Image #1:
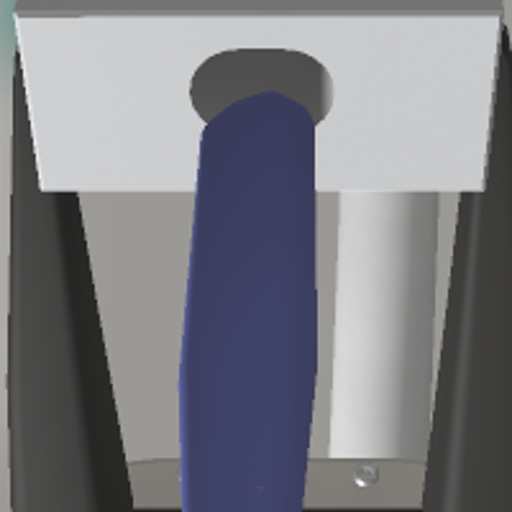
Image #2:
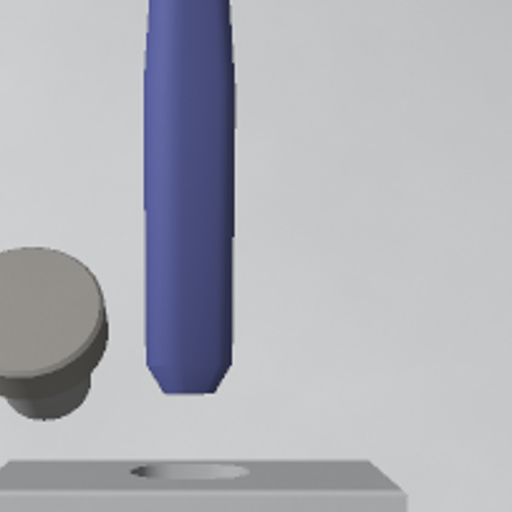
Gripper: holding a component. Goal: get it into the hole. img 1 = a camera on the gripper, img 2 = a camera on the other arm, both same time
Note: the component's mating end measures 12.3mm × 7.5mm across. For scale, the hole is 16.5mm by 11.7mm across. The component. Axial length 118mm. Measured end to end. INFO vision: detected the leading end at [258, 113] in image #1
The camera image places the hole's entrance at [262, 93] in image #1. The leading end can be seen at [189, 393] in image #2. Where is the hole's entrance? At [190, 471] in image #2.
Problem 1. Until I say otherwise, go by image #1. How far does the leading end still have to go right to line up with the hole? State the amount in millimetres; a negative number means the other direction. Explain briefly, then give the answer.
Leading end at [258, 113], hole at [262, 93]
Gap along the axis ≈ 10.2 mm
Pushed straight in, it lands at [260, 60]
Its miss has a component of 3.1 px left
Scale that way ≈ 8.88 px/mm
Offset = 3.1 / 8.88 = 0.3 mm
=> 0.3
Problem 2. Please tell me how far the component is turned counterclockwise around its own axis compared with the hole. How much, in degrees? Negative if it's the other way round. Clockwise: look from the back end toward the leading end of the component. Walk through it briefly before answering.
Across its leading end, its midline runs from [226, 123] to [289, 102]
Matched to the hole, that would run from [223, 113] to [292, 113]
So it's rolled about 22° counterclockwise
=> 22
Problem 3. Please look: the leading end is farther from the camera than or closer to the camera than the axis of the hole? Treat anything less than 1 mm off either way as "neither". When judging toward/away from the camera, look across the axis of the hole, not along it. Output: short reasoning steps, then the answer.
Image #1: leading end at [258, 113], hole at [262, 93]
Image #2: leading end at [189, 393], hole at [190, 471]
Let g be the gap along the axis, d the offset away from image #1's camera, and s the offset to the right in image #1
s ≈ -0.3 mm
In image #1 it looks 2.1 mm out along the axis: 0.56 g + 0.83 d = 2.1
In image #2 it looks 10.8 mm out along the axis: 0.99 g - 0.17 d - 0.01 s = 10.8
Solving: g = 10.2 mm, d = -4.3 mm
=> closer
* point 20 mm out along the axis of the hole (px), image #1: [257, 202]
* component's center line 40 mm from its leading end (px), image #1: [247, 381]
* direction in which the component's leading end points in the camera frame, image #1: [0.00, -0.65, 0.76]
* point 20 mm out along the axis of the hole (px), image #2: [190, 321]
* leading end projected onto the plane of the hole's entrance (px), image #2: [189, 466]
